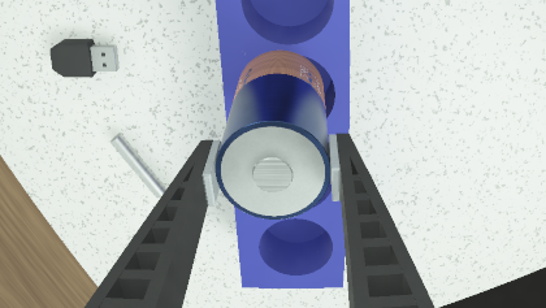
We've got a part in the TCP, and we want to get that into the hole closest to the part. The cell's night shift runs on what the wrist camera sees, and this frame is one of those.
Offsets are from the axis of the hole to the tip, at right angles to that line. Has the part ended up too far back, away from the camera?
No

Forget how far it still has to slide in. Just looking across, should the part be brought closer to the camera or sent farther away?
farther away

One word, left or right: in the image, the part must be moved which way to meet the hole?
right

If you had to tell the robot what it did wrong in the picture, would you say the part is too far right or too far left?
I'd say it's too far left.
